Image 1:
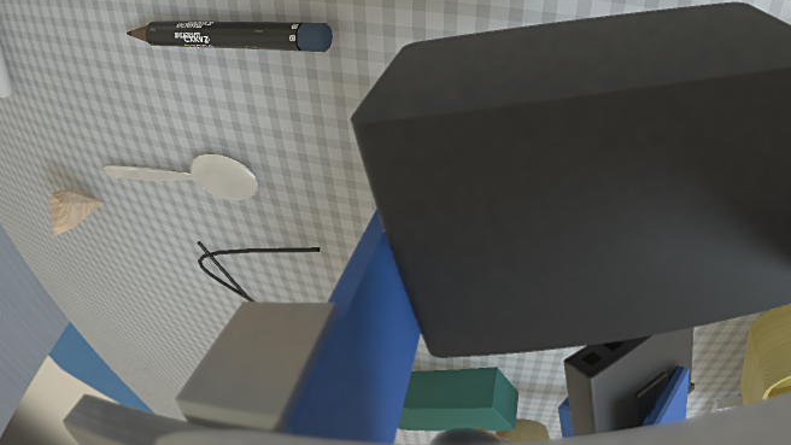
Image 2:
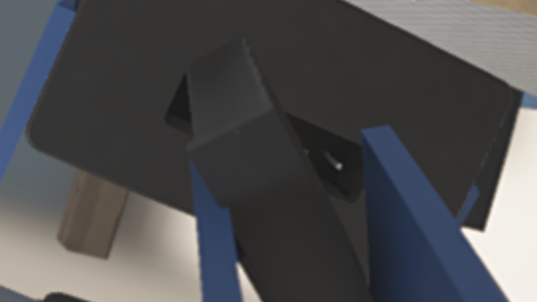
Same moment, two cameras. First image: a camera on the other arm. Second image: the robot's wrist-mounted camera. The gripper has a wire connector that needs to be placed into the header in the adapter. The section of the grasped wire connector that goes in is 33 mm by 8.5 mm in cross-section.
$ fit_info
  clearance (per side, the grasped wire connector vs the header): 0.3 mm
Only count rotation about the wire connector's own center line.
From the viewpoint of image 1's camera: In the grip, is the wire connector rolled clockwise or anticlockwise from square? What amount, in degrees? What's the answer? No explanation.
20° clockwise
